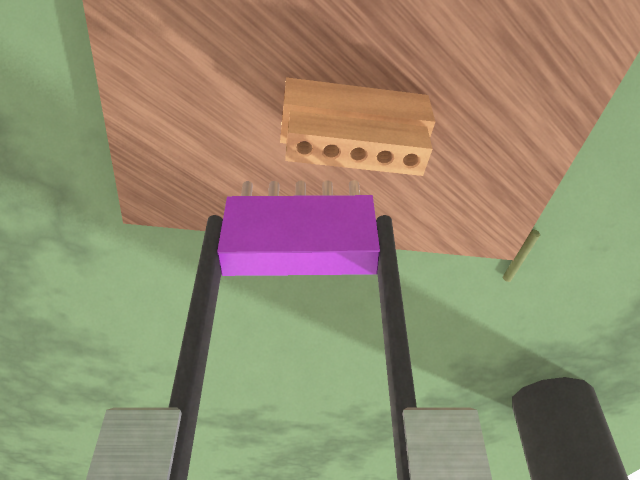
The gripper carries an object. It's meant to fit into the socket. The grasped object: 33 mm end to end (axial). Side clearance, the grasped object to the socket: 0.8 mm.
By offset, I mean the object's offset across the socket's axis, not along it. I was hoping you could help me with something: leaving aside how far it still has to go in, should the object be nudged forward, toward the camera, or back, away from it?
forward
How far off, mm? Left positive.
17.2 mm
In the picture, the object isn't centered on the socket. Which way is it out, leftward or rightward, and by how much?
Leftward, 17.2 mm
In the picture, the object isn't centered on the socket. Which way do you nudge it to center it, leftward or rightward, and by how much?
Rightward, 17.2 mm
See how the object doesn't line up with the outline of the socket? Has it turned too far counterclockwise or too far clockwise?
counterclockwise
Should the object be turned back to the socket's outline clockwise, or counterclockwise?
clockwise
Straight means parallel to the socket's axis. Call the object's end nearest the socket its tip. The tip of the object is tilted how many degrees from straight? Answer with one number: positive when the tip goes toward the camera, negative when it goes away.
-2°
